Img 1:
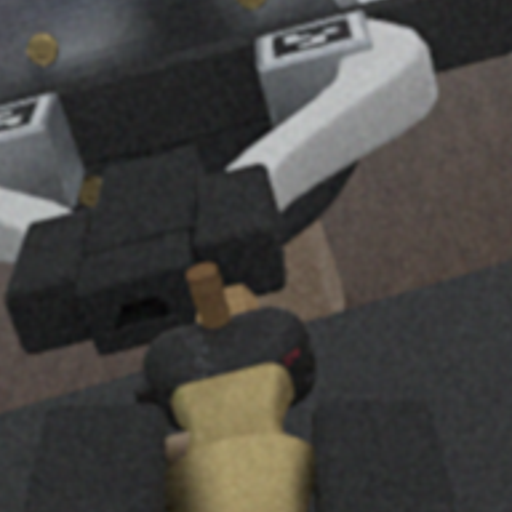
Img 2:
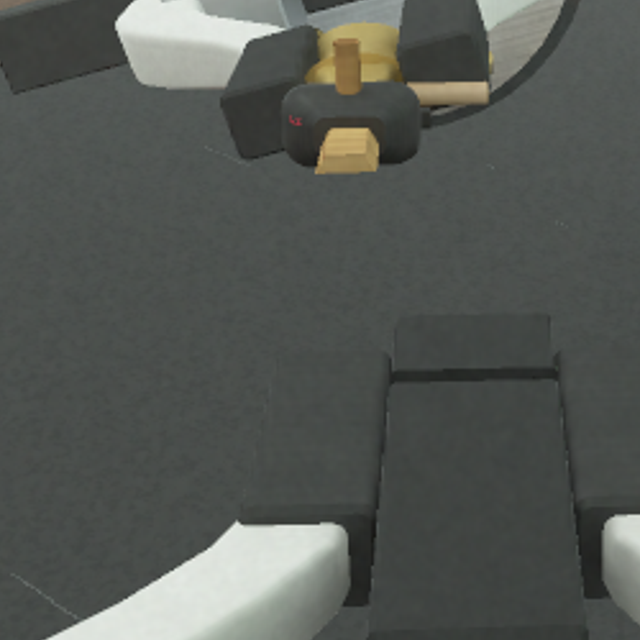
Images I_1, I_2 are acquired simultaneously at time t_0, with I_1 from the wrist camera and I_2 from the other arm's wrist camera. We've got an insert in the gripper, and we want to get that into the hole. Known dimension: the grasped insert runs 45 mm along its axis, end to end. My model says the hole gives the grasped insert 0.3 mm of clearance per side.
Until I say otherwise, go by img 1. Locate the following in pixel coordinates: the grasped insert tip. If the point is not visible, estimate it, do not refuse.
(225, 298)

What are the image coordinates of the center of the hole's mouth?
(142, 312)

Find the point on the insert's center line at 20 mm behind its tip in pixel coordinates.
(233, 410)

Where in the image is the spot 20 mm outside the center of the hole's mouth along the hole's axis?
(131, 399)

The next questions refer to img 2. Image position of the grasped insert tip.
(345, 163)

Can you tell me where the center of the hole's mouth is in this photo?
(473, 356)

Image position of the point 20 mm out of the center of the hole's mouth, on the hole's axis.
(472, 256)

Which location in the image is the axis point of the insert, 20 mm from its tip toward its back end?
(354, 106)

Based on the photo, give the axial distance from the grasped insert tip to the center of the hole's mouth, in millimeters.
22

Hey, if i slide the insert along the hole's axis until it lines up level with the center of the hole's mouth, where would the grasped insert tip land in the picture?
(324, 262)

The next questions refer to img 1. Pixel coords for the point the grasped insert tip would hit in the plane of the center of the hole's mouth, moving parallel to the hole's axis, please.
(225, 210)

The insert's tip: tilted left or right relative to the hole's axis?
Left

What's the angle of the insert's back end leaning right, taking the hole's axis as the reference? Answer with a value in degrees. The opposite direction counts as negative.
2

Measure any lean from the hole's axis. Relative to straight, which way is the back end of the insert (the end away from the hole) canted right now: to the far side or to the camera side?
Far side

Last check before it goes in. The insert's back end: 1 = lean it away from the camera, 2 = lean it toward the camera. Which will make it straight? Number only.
2

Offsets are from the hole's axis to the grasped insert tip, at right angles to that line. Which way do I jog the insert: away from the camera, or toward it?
away

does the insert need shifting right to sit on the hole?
no

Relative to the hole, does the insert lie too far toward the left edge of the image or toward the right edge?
It lies too far toward the right edge.

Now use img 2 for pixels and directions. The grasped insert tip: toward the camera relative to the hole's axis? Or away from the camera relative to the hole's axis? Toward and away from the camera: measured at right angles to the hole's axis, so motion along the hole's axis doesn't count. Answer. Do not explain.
Toward

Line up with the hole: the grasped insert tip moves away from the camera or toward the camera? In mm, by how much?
8 mm away
